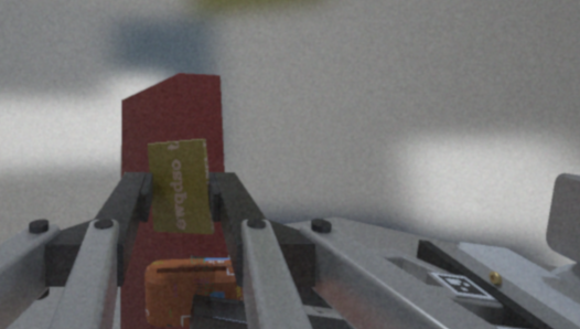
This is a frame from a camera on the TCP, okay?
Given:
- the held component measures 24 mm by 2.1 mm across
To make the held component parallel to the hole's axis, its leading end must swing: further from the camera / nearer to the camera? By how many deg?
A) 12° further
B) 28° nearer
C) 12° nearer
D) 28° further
A
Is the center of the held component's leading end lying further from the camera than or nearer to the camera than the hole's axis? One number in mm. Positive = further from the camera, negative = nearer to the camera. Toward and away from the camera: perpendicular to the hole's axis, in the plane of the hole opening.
0.0
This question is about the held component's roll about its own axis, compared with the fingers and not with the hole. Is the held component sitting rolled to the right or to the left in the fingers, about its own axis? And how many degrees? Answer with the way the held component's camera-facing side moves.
Left, 31°
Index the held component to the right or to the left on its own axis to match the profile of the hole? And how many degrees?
Right, 30°
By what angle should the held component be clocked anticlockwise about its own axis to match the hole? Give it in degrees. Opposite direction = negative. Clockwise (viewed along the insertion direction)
30
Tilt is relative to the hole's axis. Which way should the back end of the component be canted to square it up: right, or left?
It should be canted right.
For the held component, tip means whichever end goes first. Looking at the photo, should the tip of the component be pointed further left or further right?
It should be pointed further left.
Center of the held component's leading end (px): [183, 232]
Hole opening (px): [191, 269]
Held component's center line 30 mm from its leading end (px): [175, 146]
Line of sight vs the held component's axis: 77°
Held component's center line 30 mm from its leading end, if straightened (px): [180, 148]
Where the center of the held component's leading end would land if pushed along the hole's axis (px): [184, 269]
